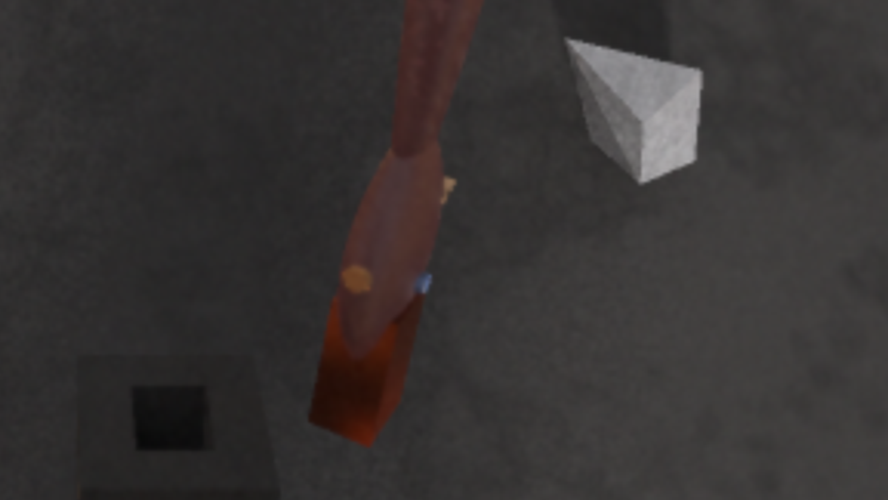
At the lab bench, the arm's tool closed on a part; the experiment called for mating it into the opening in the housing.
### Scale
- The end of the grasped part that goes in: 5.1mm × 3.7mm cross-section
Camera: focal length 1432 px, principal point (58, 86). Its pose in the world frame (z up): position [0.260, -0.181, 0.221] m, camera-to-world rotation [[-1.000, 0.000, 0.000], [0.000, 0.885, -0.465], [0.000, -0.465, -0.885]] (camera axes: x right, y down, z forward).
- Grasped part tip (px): (353, 414)
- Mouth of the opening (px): (171, 416)
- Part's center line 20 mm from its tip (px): (423, 97)
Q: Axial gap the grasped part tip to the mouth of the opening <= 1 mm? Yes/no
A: Yes
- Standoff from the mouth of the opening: 0 mm
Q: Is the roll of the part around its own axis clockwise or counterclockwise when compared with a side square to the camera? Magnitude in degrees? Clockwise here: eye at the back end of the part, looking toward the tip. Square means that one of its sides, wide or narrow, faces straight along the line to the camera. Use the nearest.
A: Clockwise, 13.0°
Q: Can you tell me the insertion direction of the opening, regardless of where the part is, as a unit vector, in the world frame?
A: [0.00, 0.60, -0.80]
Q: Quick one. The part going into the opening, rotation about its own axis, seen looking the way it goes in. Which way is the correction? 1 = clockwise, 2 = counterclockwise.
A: 2
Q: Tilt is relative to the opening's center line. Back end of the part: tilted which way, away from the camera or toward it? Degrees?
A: Away from the camera, 2.1°
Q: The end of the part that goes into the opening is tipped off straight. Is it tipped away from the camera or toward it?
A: toward
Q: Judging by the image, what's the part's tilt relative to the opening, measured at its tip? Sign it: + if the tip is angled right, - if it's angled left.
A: -5.3°
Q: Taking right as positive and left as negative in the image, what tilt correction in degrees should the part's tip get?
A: 5.3°
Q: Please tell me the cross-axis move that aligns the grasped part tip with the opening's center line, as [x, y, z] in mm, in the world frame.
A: [10.4, -0.2, -0.2]
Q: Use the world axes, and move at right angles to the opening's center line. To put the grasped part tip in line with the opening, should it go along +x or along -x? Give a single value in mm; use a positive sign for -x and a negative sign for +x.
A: -10
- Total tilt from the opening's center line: 5.7°
